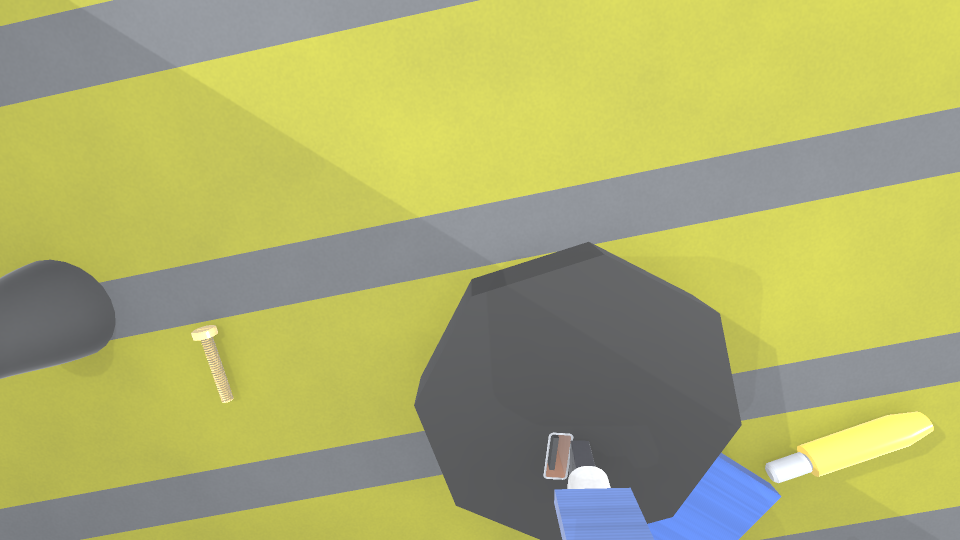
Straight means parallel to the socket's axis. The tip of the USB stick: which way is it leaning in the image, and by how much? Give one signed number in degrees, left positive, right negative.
-5°
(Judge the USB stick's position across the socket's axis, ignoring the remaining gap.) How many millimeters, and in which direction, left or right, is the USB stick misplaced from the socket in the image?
5 mm, right
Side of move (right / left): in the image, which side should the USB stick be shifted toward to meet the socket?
Left
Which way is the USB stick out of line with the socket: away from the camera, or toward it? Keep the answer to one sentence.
It is out of line away from the camera.
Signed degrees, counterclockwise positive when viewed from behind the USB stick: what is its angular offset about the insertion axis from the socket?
+5
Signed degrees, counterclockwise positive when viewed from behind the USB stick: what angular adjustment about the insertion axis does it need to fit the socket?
-5
